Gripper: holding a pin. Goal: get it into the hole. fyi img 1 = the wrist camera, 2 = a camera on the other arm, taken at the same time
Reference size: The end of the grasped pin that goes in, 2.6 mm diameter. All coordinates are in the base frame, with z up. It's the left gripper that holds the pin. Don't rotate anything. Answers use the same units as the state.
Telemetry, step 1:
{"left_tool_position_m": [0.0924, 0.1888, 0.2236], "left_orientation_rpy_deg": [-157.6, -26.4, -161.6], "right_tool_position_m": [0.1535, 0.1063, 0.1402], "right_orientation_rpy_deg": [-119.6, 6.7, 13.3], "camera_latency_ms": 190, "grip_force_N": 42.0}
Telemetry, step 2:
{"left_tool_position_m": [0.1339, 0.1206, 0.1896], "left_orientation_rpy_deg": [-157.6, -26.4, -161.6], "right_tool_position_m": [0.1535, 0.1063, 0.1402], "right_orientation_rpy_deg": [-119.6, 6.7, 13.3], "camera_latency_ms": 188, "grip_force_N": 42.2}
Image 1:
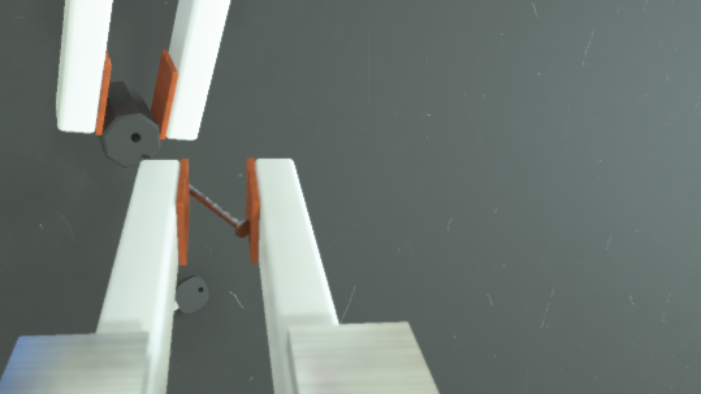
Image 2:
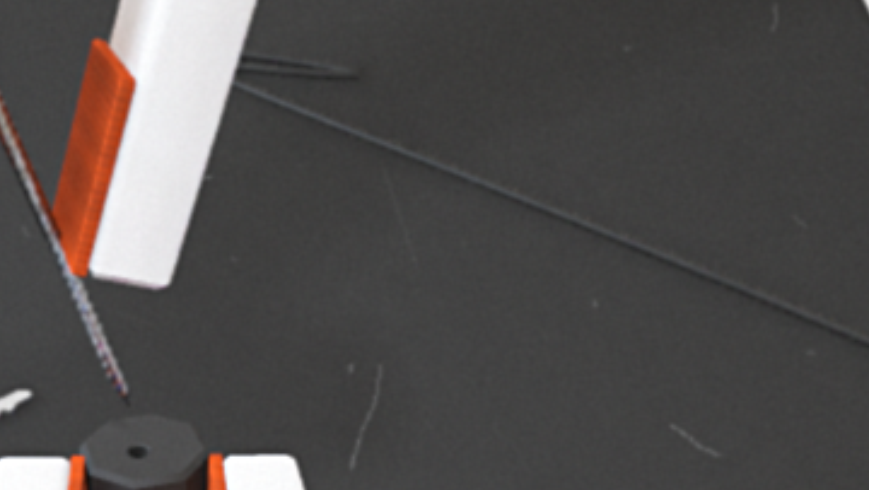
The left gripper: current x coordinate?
0.1339 m
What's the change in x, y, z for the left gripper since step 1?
[0.0415, -0.0682, -0.0340]
